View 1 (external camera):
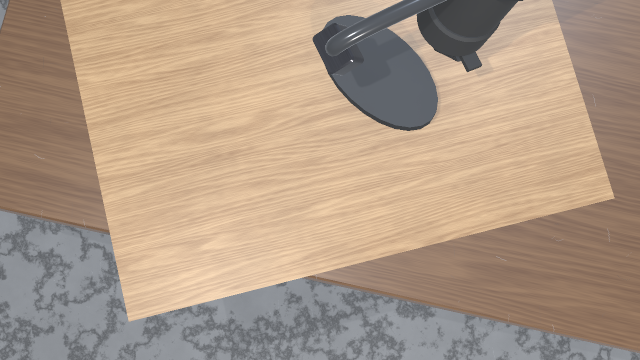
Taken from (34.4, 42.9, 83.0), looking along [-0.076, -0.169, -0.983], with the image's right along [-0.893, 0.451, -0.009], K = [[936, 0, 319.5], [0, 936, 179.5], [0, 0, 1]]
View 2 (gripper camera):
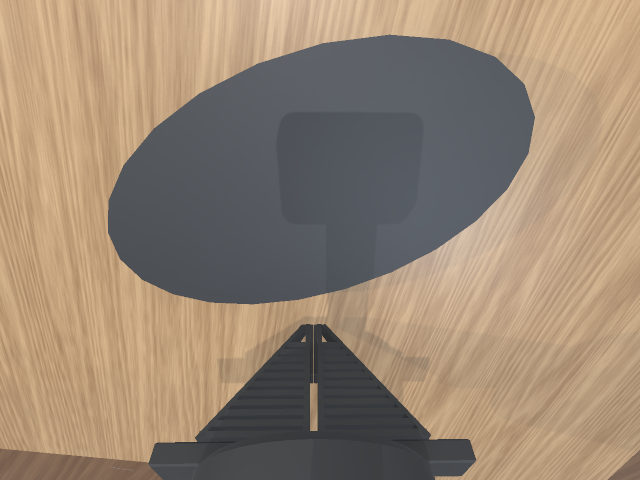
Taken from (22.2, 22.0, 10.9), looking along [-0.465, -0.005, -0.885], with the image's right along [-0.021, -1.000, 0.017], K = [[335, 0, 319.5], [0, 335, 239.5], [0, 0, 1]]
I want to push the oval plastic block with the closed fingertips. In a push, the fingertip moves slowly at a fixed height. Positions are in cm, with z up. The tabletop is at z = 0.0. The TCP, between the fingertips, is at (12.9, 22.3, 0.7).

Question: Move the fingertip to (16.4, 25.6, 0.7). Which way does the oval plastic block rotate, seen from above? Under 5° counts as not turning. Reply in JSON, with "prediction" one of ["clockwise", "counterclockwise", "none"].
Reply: {"prediction": "clockwise"}
